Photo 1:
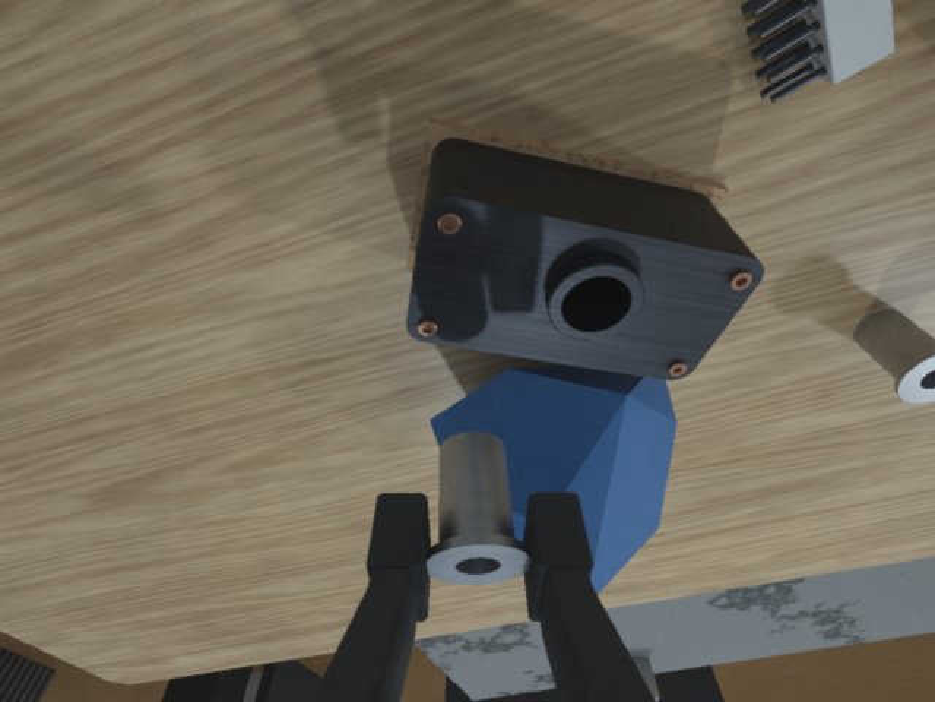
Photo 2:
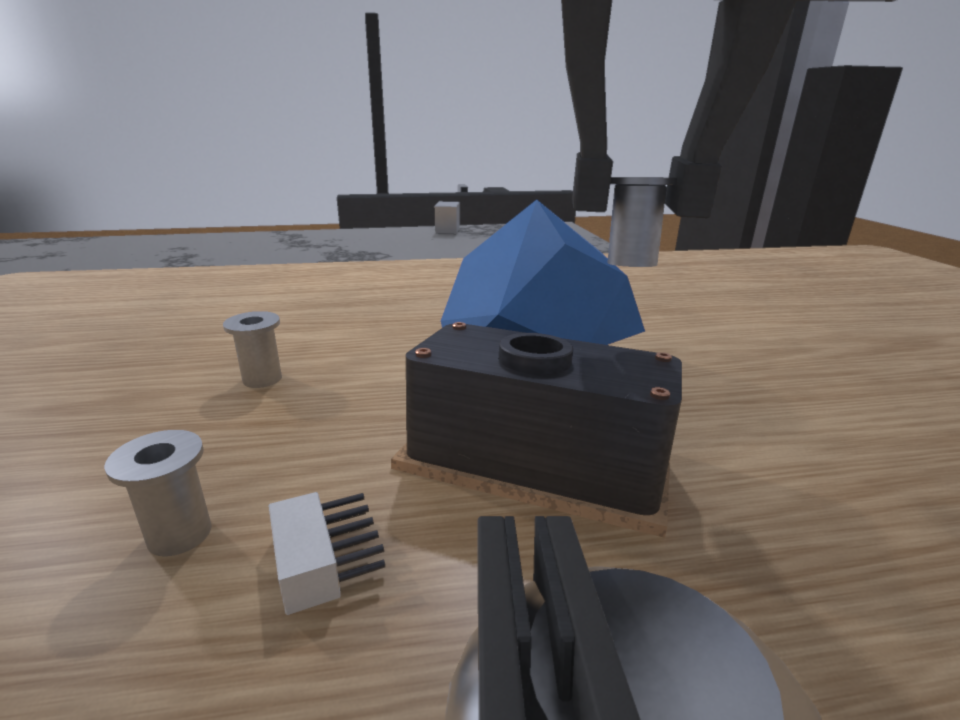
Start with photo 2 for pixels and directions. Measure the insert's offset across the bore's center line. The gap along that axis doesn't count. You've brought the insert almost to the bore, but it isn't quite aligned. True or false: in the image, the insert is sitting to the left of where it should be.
False

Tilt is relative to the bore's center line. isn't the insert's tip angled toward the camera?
yes

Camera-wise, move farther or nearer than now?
Nearer

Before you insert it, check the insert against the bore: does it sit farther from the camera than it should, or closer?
Farther

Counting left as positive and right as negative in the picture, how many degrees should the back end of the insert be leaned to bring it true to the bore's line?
-2°
